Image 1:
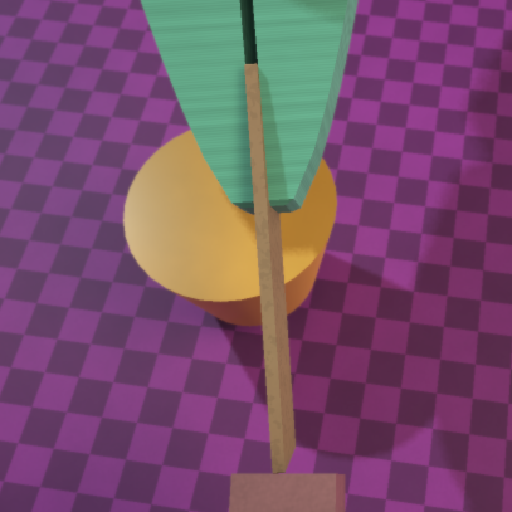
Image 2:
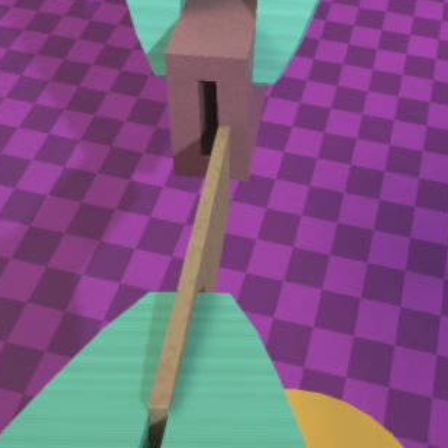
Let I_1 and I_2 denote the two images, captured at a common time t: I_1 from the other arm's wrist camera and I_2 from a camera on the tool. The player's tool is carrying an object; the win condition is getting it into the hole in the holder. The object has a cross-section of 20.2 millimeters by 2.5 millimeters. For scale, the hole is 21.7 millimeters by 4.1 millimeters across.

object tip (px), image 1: [285, 459]
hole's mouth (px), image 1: [295, 474]
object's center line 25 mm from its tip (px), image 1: [276, 340]
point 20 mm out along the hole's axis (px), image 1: [299, 370]
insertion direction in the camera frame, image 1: [0.00, 0.96, -0.29]
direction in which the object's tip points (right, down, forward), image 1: [0.07, 1.00, -0.01]
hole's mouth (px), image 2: [208, 120]
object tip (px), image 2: [224, 167]
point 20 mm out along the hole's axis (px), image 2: [189, 186]
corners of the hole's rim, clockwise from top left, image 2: [197, 81], [216, 82], [219, 157], [201, 156]
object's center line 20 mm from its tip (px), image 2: [214, 214]
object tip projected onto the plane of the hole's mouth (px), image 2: [226, 158]
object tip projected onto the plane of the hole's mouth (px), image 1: [284, 474]
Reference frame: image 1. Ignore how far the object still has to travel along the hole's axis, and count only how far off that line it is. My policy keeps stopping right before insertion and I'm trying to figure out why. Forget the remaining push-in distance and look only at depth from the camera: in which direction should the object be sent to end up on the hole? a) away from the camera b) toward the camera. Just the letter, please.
b
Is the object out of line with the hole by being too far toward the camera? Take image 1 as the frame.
No
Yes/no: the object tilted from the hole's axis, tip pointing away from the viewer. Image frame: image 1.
yes
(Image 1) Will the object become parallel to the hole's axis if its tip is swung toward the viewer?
yes
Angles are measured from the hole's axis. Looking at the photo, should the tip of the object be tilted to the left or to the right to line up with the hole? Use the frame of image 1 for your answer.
To the left.
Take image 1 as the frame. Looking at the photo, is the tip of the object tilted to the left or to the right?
To the right.
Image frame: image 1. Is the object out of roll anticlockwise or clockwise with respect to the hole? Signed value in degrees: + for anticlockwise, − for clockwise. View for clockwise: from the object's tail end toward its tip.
1
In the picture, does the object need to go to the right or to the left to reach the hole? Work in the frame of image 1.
It needs to go to the right.
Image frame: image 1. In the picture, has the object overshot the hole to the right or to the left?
It has overshot to the left.
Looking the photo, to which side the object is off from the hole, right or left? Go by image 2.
Right
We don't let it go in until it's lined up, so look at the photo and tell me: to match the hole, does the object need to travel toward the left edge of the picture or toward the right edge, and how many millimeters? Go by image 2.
Toward the left edge, 6 mm
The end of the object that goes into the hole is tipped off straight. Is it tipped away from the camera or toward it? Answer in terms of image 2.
away
